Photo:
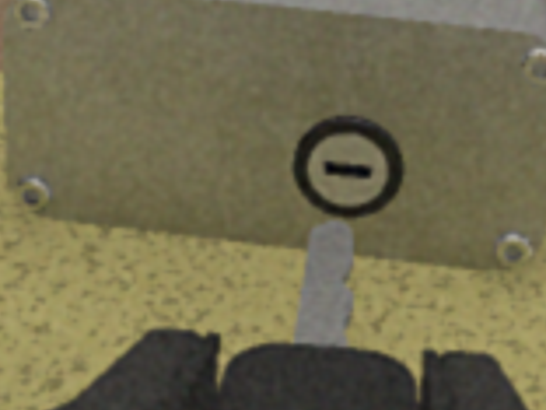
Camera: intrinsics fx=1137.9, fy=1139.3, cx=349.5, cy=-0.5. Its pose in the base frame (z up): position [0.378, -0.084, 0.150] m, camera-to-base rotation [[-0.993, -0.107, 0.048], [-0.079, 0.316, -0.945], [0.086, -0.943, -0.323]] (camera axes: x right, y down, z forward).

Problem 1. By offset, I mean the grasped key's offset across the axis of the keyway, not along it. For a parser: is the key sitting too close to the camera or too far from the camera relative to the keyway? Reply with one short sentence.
It is too close to the camera.

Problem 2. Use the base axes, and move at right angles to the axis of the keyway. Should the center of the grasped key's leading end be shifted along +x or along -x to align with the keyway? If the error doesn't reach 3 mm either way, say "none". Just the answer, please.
none

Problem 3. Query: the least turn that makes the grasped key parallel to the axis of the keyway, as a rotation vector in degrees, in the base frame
[-1, 0, -2]

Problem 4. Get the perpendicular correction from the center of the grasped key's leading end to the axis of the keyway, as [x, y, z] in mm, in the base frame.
[0.3, 0.0, -3.9]

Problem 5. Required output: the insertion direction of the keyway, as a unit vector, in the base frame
[0.00, -1.00, 0.00]

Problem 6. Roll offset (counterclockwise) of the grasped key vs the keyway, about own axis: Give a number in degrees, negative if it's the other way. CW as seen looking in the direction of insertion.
2

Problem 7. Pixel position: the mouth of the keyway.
(347, 170)

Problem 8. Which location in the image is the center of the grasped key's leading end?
(338, 226)

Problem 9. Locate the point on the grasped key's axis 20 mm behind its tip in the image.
(329, 300)

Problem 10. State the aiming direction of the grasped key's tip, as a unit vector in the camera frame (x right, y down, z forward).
[0.05, -0.30, 0.95]

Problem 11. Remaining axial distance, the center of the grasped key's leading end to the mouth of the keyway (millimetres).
26.4 mm

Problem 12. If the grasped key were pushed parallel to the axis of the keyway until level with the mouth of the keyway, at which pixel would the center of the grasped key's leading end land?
(351, 150)

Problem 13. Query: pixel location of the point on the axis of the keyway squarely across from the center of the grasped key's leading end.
(333, 249)
